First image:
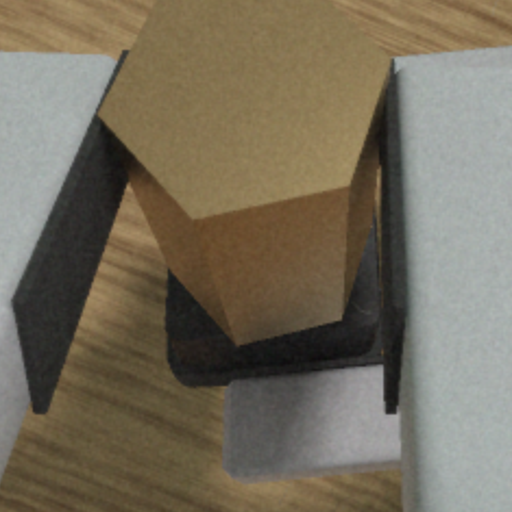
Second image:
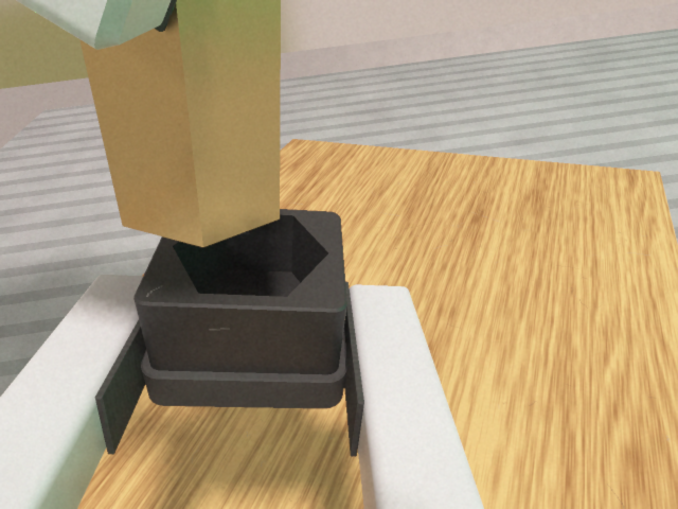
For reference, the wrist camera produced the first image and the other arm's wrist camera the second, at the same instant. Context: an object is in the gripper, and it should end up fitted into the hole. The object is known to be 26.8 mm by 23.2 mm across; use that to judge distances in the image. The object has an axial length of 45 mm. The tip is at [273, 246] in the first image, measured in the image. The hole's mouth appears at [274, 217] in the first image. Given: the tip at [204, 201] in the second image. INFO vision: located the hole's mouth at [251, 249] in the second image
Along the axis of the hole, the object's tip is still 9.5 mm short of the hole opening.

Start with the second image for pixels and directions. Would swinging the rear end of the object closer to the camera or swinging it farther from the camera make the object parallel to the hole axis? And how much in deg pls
Closer, 1.7°
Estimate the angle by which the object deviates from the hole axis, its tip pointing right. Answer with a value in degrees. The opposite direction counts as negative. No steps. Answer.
0.0
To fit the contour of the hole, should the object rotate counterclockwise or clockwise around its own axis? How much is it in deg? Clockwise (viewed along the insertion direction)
Counterclockwise, 19.7°
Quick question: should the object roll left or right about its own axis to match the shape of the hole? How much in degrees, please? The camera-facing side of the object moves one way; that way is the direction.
Right, 19.7°
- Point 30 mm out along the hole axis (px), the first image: [270, 127]
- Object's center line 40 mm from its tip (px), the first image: [253, 110]
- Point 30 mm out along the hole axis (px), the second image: [245, 77]
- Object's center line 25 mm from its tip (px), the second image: [187, 36]
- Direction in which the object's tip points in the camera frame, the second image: [-0.08, 0.81, 0.58]
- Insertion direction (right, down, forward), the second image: [-0.09, 0.79, 0.60]
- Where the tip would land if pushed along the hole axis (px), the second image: [209, 247]
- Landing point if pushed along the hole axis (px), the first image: [274, 268]
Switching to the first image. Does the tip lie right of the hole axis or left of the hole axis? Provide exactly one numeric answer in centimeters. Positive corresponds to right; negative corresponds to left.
0.0
